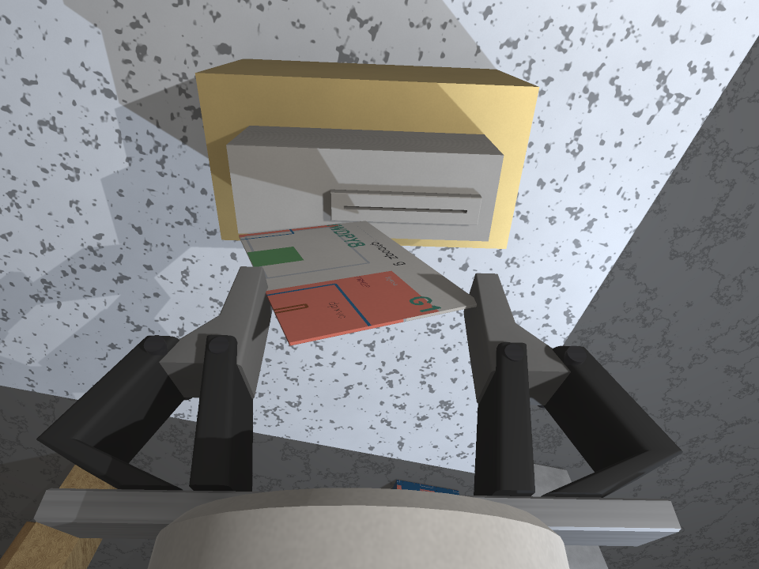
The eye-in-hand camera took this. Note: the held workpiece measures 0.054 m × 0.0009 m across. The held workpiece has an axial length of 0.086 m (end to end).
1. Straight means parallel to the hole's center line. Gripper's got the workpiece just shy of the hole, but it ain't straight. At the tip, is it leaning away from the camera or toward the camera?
Away
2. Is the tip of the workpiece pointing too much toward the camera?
No
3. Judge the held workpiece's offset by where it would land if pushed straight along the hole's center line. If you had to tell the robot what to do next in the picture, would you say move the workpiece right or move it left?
I'd say move it right.
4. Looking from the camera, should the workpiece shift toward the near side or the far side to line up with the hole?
Near side
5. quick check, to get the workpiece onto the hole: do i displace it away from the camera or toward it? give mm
toward the camera, 7.7 mm
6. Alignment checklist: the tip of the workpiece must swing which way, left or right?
right
